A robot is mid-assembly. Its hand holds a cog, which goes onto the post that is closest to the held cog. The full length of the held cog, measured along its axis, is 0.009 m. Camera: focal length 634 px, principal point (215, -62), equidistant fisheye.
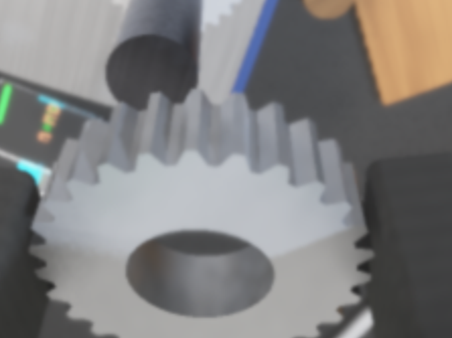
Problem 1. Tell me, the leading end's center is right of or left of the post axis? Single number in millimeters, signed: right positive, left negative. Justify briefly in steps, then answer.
Leading end at (203, 214), post at (151, 76)
Gap along the axis ≈ 29.0 mm
Pushed straight on, it lands at (208, 85)
Its miss has a component of 57.6 px right
Scale that way ≈ 6.81 px/mm
Offset = 57.6 / 6.81 = 8.5 mm
Final answer: 8.5
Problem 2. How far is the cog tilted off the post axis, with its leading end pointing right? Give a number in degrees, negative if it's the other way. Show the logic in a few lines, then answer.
Leading end at (203, 214)
10 mm back along its center line: (199, 286)
If it were straight, that would be at (201, 280)
The difference has a component of 0.9 px left
At about 10.49 px/mm, that's 0.9 / 10.49 = 0.1 mm
Its rear end leans asin(0.1 / 10) = 1° that way, so its leading end points right
Final answer: 1
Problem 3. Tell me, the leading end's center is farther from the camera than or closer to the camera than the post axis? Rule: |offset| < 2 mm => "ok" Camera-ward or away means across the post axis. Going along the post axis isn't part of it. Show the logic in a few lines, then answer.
Leading end at (203, 214), post at (151, 76)
Gap along the axis ≈ 29.0 mm
Pushed straight on, it lands at (208, 85)
Its miss has a component of 1.7 px farther from the camera
Scale that way ≈ 5.89 px/mm
Offset = 1.7 / 5.89 = 0.3 mm
Final answer: ok
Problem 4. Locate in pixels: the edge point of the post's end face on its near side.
(155, 34)
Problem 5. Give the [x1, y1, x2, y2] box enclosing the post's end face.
[105, 34, 198, 116]
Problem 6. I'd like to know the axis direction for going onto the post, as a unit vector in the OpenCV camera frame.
[0.01, -0.27, 0.96]
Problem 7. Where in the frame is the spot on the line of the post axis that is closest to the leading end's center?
(125, 202)
